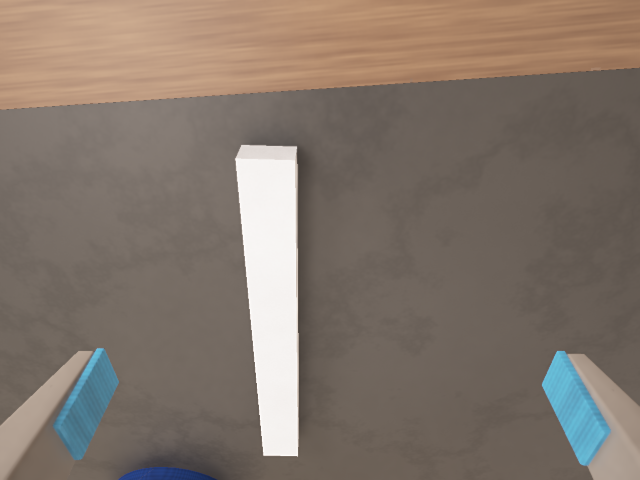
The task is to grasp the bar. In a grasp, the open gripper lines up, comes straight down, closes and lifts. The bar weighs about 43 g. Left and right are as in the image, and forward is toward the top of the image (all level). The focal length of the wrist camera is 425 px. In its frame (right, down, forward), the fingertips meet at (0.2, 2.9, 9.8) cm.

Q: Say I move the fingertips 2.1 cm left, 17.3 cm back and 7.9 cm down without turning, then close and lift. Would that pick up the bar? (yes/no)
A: yes
